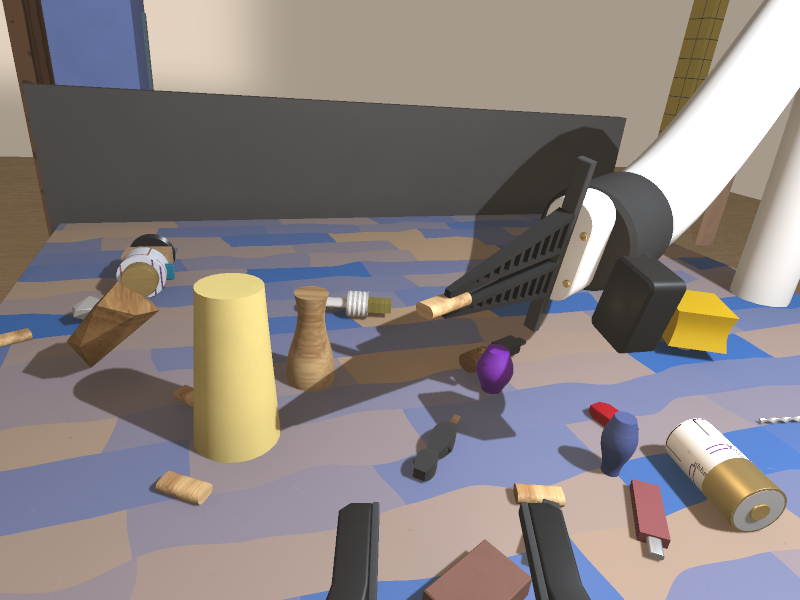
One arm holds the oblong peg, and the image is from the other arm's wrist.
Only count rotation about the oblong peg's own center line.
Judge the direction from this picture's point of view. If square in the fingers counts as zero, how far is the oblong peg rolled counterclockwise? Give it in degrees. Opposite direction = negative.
16
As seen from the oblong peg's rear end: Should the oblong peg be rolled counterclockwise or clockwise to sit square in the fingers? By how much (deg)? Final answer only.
Counterclockwise, 16 degrees
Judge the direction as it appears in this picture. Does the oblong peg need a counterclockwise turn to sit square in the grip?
No
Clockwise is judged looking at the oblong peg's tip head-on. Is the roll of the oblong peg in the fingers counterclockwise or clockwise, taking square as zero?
Counterclockwise
